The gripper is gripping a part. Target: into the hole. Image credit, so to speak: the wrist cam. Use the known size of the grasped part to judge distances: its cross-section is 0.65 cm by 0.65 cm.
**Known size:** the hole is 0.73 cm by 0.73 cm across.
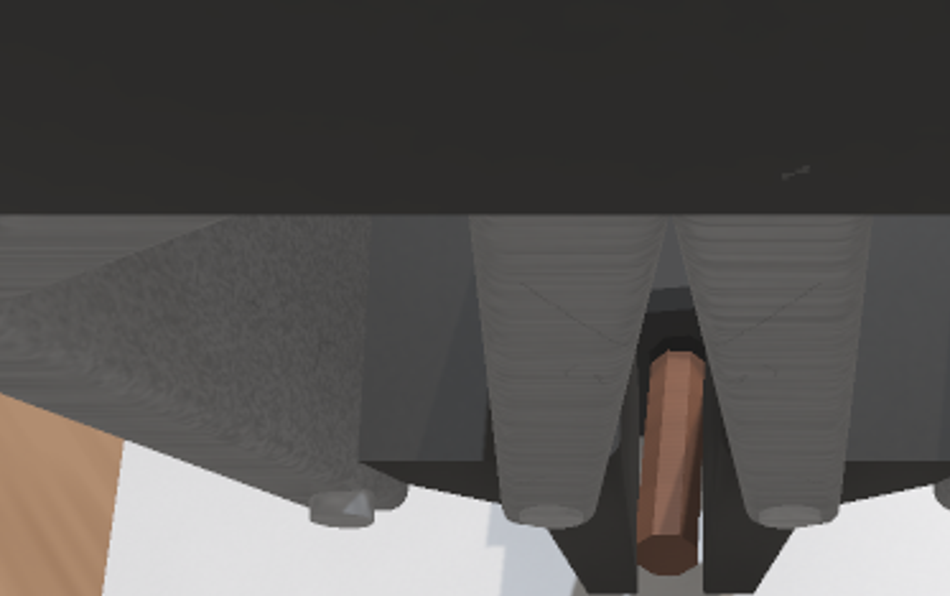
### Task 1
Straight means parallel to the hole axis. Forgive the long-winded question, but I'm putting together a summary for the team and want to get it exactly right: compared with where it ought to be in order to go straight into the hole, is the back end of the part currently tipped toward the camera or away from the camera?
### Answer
Toward
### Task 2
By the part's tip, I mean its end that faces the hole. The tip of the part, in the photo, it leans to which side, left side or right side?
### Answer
right
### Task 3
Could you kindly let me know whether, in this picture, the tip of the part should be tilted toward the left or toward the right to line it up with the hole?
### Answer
The tip should be tilted toward the left.
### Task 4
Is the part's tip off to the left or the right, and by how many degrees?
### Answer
The right, 3.0°
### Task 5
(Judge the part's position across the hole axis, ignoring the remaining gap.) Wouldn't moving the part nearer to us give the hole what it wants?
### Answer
No
